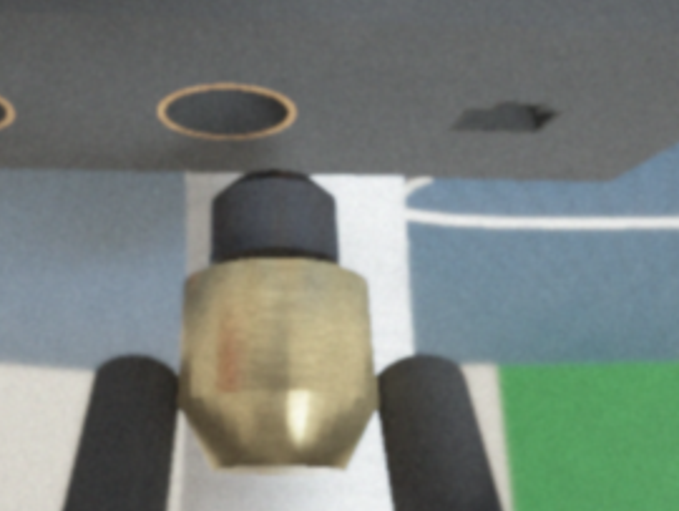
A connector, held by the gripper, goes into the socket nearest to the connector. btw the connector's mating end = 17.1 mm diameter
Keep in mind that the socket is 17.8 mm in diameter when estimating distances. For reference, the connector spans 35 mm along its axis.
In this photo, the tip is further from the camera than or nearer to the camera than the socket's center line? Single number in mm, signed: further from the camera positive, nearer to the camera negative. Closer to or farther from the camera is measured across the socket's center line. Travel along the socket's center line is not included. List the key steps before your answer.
Tip at x=273, y=187, socket at x=226, y=113
Gap along the axis ≈ 10.8 mm
Pushed straight in, it lands at x=272, y=114
Its miss has a component of 1.0 px further from the camera
Scale that way ≈ 2.73 px/mm
Offset = 1.0 / 2.73 = 0.4 mm
Answer: 0.4
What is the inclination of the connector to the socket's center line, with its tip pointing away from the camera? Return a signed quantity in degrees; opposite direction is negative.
7
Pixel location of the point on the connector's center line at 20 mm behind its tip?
x=276, y=335
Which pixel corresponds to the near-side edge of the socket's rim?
x=224, y=87
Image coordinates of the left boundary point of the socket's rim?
x=164, y=113
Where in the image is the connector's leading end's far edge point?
x=272, y=204
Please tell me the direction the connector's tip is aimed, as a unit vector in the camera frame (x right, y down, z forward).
[0.01, -0.89, 0.46]
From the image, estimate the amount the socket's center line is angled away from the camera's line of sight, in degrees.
67
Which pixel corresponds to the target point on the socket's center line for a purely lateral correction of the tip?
x=225, y=186
